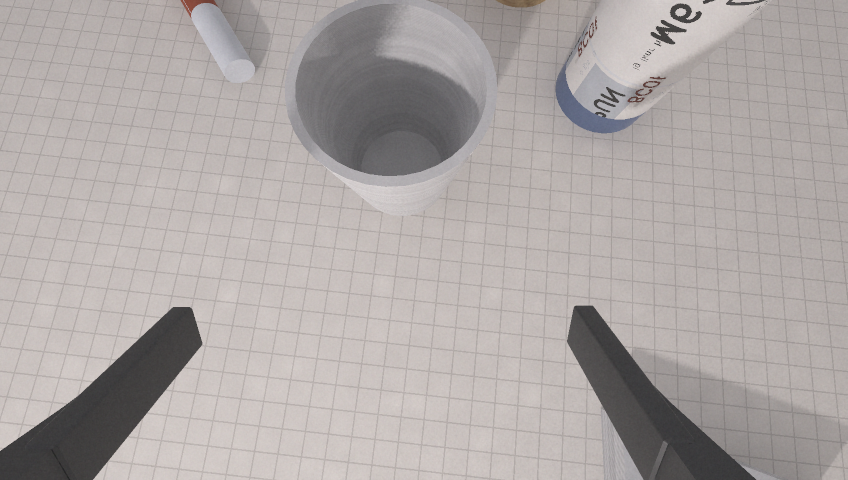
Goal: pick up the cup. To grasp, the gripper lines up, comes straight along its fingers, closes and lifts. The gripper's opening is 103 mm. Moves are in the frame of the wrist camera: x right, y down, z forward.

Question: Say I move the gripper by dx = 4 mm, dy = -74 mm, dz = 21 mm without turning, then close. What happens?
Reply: It's held firmly, and lifts cleanly.
